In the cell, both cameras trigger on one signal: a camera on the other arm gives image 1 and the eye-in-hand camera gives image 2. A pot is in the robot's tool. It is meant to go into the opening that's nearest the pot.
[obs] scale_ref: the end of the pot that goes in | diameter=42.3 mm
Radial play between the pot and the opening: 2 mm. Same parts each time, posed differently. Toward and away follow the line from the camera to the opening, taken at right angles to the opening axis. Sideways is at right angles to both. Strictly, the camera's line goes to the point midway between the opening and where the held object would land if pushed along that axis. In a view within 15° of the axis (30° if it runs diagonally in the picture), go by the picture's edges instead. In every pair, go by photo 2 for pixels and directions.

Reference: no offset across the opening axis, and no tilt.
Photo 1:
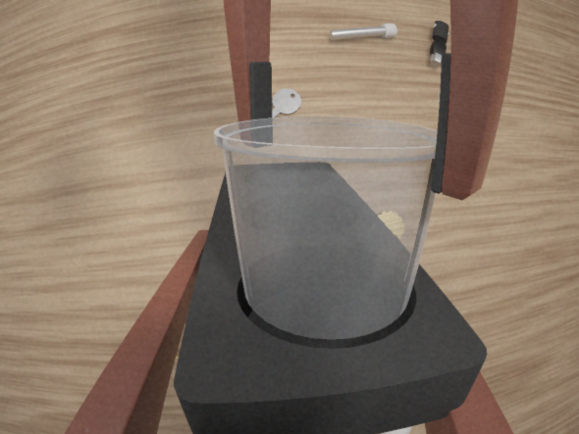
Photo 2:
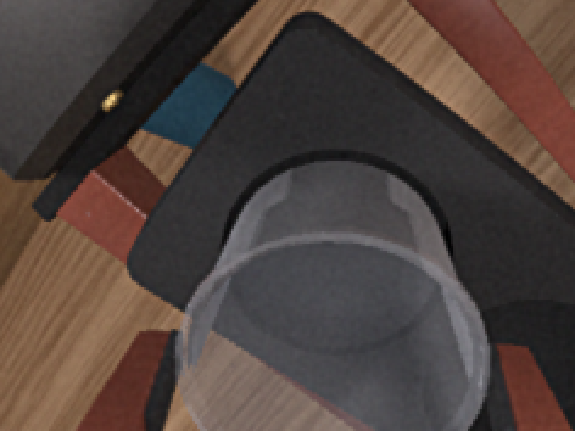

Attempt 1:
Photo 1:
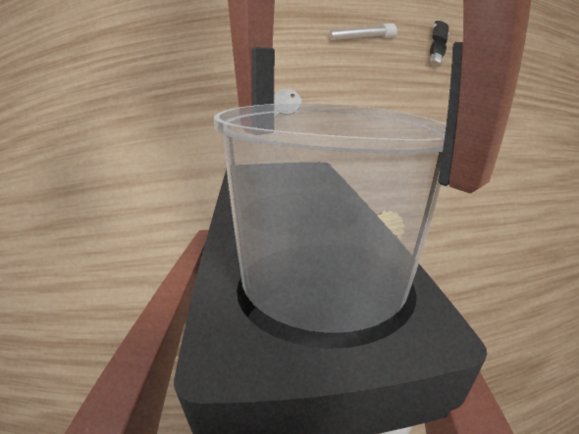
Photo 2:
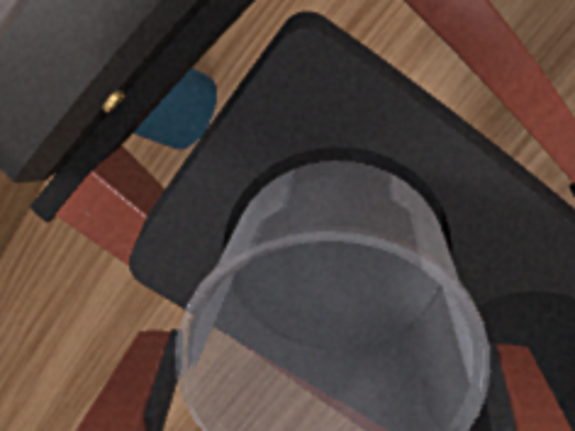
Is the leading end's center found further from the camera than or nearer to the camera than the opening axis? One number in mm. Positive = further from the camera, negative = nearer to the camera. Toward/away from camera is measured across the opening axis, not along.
-0.4
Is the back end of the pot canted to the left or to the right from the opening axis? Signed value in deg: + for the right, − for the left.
-3
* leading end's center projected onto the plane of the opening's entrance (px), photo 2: (338, 252)

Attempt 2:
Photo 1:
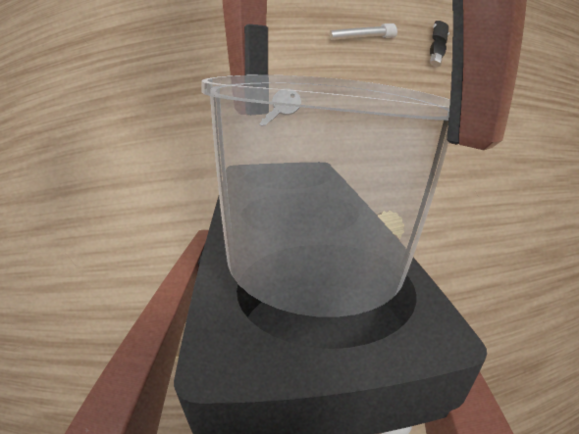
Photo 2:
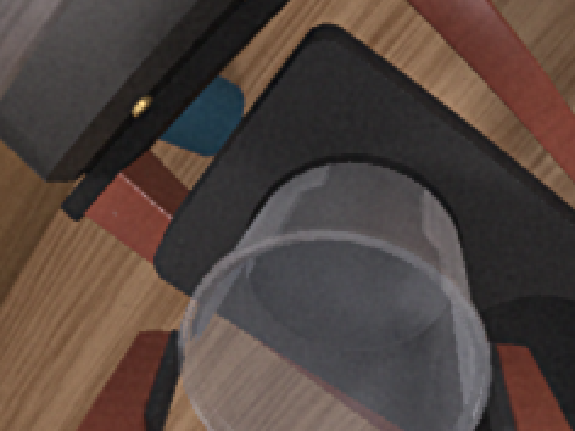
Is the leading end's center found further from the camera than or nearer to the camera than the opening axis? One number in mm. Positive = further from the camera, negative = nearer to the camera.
-3.8
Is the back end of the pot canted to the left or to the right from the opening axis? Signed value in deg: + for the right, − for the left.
-5
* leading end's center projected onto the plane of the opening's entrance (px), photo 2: (354, 240)

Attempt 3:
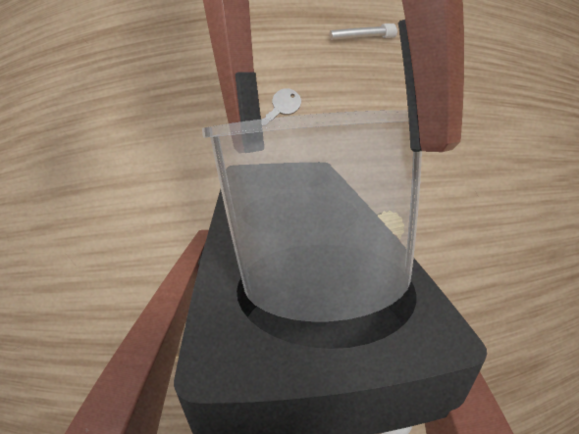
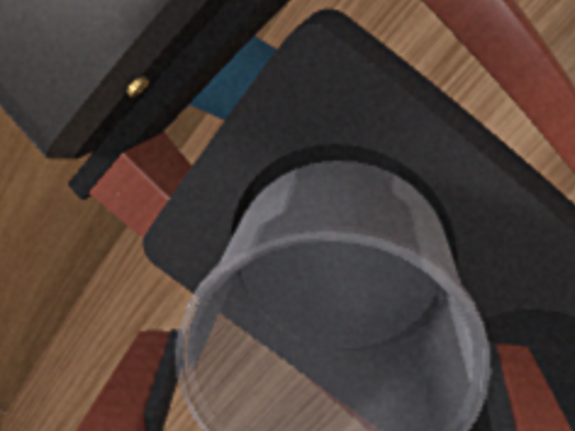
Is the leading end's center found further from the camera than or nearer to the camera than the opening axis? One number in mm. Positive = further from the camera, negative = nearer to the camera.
0.0
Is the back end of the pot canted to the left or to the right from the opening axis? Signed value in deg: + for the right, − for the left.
8
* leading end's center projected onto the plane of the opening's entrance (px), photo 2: (343, 254)

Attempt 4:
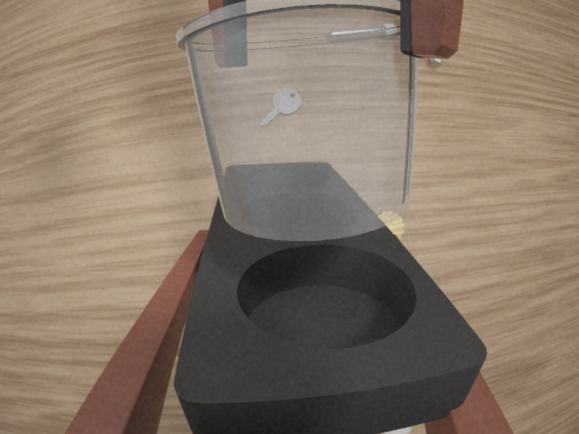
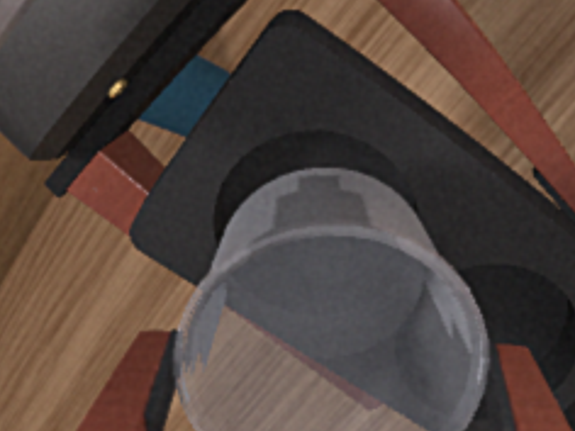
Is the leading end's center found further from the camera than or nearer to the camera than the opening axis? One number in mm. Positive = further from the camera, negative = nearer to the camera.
-2.3
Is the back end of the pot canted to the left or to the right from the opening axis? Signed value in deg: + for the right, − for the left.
3
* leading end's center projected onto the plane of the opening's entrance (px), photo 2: (327, 219)

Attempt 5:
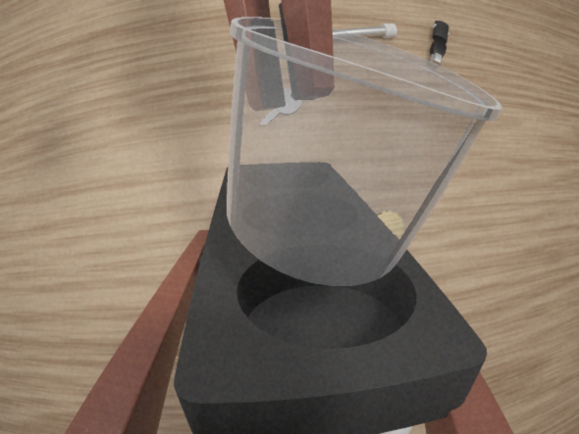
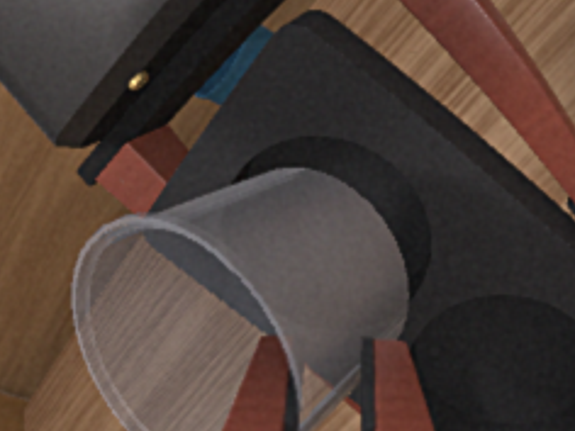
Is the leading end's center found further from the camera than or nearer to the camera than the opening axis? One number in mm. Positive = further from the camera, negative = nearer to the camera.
-2.7
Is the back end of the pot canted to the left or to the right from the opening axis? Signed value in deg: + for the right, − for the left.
-18
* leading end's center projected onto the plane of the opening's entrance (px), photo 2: (334, 231)
